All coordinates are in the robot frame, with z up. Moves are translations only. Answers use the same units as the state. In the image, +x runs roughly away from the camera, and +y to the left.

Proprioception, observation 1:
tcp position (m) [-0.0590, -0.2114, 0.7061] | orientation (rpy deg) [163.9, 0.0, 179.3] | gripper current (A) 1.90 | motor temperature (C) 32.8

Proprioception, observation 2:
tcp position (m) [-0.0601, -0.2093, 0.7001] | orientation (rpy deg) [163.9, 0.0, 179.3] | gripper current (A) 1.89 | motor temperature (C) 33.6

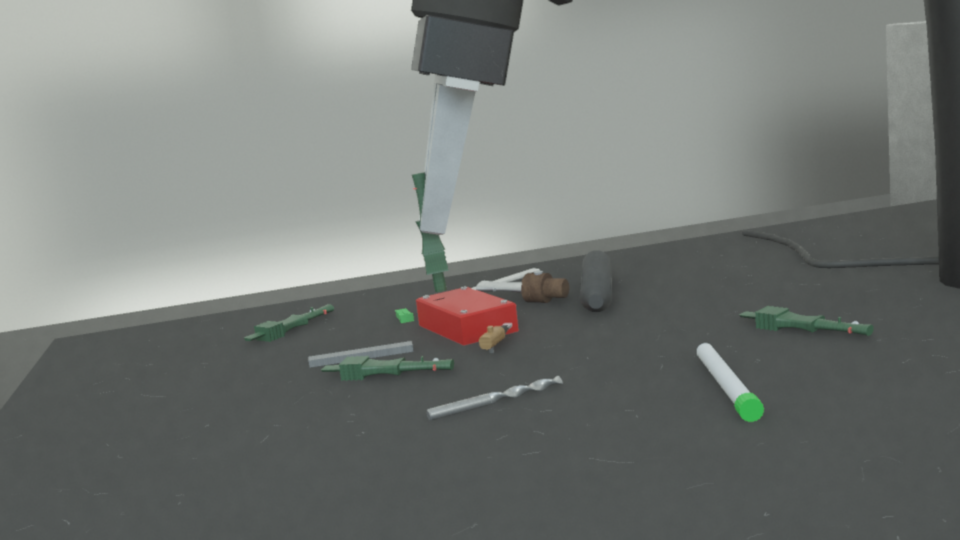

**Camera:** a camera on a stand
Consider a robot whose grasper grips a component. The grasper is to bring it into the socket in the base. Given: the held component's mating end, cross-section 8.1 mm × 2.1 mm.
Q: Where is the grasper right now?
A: [-0.0601, -0.2093, 0.7001]
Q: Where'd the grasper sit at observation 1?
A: [-0.0590, -0.2114, 0.7061]
